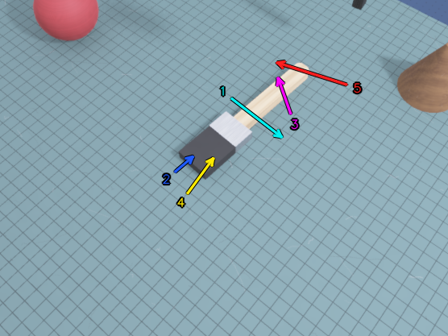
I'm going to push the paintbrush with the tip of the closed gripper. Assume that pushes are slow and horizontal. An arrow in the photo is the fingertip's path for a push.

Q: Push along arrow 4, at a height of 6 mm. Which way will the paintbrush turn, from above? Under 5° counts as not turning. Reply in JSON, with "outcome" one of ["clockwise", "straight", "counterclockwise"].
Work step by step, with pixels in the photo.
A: The push goes from (187, 193) to (213, 158).
In the photo, it goes mostly up.
The center of mass is at (241, 122).
The push's line passes through the center of mass.
Pushing up, through the center of mass, slides it with almost no turn.
Answer: {"outcome": "straight"}
